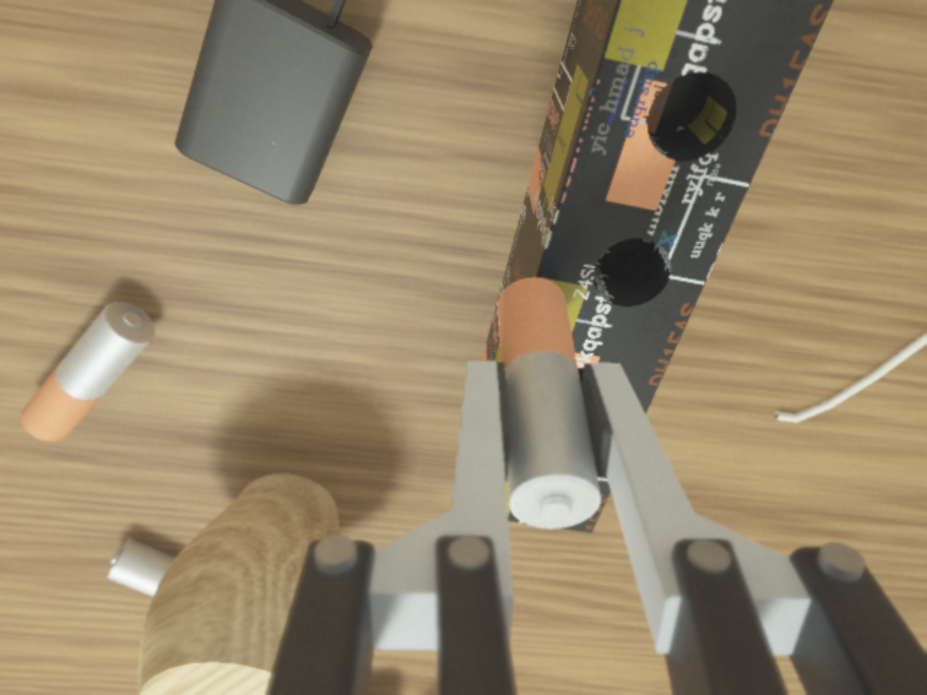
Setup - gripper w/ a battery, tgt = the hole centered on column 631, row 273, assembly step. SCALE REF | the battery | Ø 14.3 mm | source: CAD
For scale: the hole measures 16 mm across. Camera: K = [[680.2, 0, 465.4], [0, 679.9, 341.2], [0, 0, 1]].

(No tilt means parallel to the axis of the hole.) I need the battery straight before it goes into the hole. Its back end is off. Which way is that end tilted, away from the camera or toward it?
Away from the camera.
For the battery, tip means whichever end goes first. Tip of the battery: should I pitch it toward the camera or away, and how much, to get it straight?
Away, 8.0°
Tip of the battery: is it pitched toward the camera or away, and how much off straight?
Toward, 8.0°
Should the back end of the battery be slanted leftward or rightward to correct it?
It should be slanted rightward.
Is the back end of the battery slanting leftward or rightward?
It slants leftward.
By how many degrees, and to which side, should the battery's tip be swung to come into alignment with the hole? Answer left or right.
2.5 degrees, left
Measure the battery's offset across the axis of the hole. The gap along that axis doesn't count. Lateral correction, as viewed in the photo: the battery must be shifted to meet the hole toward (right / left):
Right
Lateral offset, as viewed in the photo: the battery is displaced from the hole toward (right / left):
Left
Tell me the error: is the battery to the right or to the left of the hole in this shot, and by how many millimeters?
To the left, 22 millimeters
